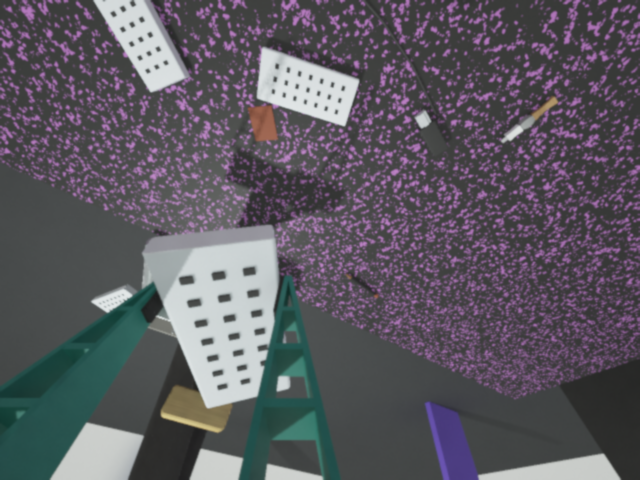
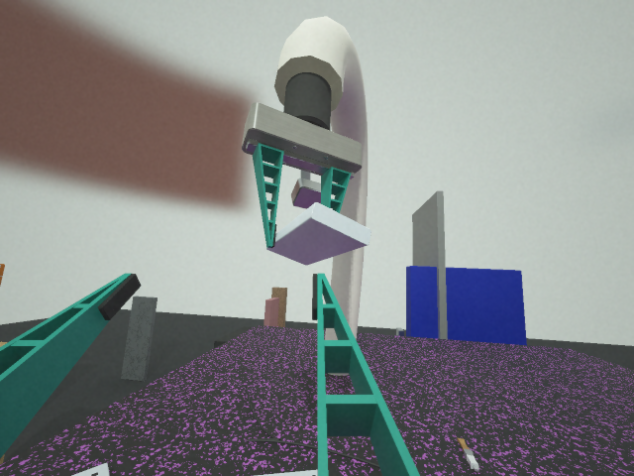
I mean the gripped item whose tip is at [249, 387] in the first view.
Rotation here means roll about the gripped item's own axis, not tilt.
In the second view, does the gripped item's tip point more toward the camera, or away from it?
Toward
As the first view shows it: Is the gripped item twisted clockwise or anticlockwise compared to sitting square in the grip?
Anticlockwise
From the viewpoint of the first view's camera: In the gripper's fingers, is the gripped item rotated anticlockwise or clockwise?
Anticlockwise
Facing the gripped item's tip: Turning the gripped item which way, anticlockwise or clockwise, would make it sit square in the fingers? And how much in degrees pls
14.0° anticlockwise
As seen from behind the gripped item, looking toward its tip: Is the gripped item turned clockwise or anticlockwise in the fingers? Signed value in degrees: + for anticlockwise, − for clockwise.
14.0
